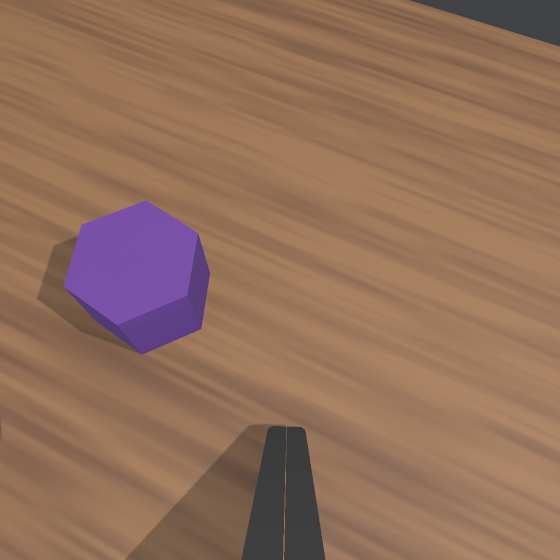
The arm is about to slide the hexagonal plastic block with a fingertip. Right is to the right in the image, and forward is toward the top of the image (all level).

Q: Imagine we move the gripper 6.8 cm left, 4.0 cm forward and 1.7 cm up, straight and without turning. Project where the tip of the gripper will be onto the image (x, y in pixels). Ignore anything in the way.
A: (37, 272)

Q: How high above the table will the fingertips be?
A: 2.1 cm

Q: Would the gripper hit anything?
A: Yes
